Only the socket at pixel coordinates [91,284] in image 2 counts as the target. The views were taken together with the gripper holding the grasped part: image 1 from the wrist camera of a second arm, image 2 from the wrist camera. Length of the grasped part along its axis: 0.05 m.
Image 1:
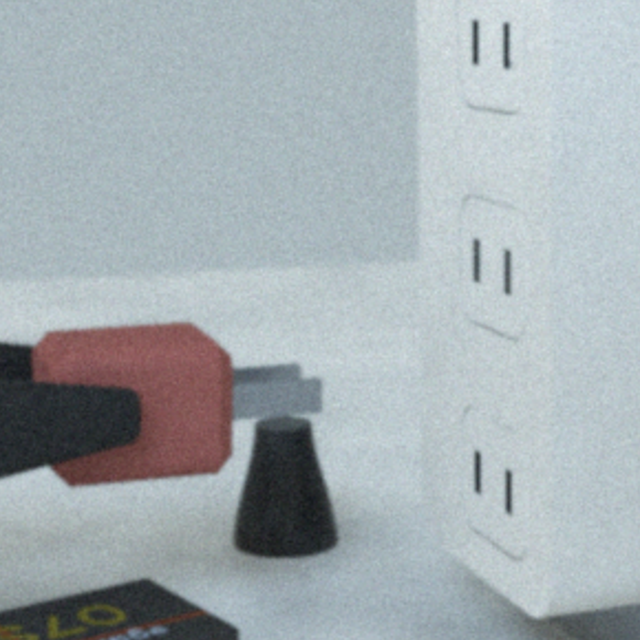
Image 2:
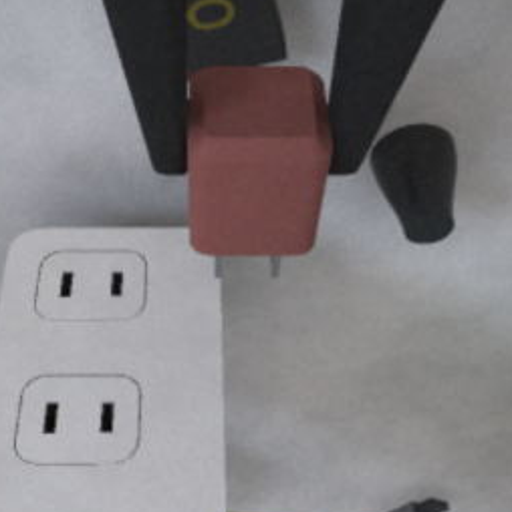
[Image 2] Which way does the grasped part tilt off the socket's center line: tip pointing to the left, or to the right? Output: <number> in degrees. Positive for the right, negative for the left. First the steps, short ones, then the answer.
Tip at (245, 268)
30 mm back along its center line: (253, 177)
If it were straight, that would be at (252, 176)
The difference has a component of 0.1 px to the left
At about 5.09 px/mm, that's 0.1 / 5.09 = 0.0 mm
Its back end leans asin(0.0 / 30) = 0° that way
Final answer: 0
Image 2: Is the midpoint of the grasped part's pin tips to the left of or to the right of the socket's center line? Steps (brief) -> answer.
Tip at (245, 268), socket at (91, 284)
Gap along the axis ≈ 20.0 mm
Pushed straight in, it lands at (242, 316)
Its miss has a component of 148.2 px to the right
Scale that way ≈ 4.02 px/mm
Offset = 148.2 / 4.02 = 36.9 mm
Final answer: right
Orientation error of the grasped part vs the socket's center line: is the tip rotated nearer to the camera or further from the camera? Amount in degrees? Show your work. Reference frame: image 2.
If it were straight, the grasped part would be seen about 37° from end-on
It's seen about 36° from end-on
Its back end leans 37 - 36 = 1° nearer to the camera, so its tip points further from the camera
Final answer: 1 degree further
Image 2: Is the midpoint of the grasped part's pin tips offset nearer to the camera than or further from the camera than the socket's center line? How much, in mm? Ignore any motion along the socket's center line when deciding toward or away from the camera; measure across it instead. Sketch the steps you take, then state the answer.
Image 2: tip at (245, 268), socket at (91, 284)
Image 1: tip at (310, 387), socket at (493, 482)
Let g be the gap along the axis, d the offset away from image 2's camera, and s the offset to the right in image 2
s ≈ 36.9 mm
In image 2 it looks -2.6 mm out along the axis: 0.6 g + 0.79 d - 0.12 s = -2.6
In image 1 it looks 31.2 mm out along the axis: 0.92 g + 0.09 d + 0.38 s = 31.2
Solving: g = 19.9 mm, d = -12.8 mm
Final answer: 12.8 mm nearer
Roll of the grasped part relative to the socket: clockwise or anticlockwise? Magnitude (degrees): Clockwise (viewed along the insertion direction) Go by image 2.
0 degrees
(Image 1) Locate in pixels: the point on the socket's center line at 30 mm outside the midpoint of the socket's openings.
(326, 501)
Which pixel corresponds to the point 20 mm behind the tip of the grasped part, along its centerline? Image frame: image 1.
(206, 395)
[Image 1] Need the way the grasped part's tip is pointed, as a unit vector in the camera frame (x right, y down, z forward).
[0.95, -0.04, 0.31]
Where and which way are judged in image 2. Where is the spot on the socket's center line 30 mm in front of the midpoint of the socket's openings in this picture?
(77, 205)
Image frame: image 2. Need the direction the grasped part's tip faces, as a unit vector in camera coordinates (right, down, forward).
[0.00, 0.59, 0.81]
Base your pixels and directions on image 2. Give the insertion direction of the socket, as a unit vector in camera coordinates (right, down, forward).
[0.00, 0.60, 0.80]
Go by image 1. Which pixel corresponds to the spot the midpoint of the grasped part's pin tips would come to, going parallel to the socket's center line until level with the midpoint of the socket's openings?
(411, 377)
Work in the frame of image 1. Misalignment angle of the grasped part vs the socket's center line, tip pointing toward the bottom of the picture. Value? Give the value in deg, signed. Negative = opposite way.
1
